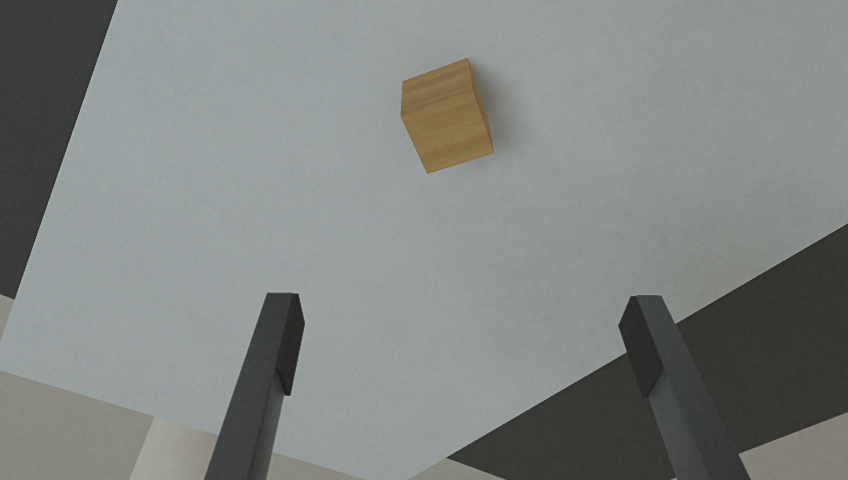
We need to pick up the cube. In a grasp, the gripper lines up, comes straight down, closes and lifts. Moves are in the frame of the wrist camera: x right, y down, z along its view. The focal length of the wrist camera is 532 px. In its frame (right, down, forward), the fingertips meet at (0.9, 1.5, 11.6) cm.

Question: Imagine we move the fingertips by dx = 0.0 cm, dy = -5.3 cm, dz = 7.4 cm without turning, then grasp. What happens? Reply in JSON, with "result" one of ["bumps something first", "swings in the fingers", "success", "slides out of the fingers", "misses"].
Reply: {"result": "success"}

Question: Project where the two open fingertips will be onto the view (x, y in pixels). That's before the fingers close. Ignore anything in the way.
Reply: (349, 131) and (546, 133)

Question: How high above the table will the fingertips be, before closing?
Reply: 1.1 cm

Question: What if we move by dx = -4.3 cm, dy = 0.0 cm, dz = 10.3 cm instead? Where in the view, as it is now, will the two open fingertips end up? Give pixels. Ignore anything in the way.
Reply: (255, 276) and (425, 277)

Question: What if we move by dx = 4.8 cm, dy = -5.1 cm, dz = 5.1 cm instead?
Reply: (492, 124) and (714, 127)

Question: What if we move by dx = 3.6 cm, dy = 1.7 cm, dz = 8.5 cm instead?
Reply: (449, 323) and (634, 324)

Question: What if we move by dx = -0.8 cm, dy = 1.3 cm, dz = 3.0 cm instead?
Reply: (296, 341) and (552, 343)

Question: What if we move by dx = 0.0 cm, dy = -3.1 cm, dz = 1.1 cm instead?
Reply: (313, 173) and (605, 176)

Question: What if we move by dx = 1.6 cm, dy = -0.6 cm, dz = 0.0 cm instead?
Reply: (377, 281) and (698, 284)

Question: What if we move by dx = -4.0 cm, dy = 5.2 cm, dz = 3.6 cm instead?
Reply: (190, 473) and (436, 474)
